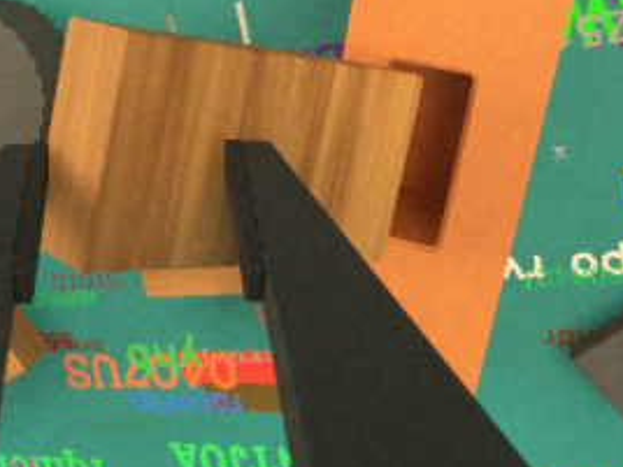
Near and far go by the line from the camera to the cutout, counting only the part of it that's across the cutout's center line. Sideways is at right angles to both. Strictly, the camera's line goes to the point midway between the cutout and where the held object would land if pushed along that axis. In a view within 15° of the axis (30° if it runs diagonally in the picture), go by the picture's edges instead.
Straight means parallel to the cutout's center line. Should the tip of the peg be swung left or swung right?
It should be swung left.
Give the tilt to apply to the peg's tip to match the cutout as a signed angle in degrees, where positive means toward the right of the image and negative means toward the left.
-32°
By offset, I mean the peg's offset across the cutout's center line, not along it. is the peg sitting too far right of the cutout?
no
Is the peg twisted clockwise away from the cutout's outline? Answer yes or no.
No
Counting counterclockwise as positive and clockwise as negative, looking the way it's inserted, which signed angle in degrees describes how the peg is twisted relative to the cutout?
3°
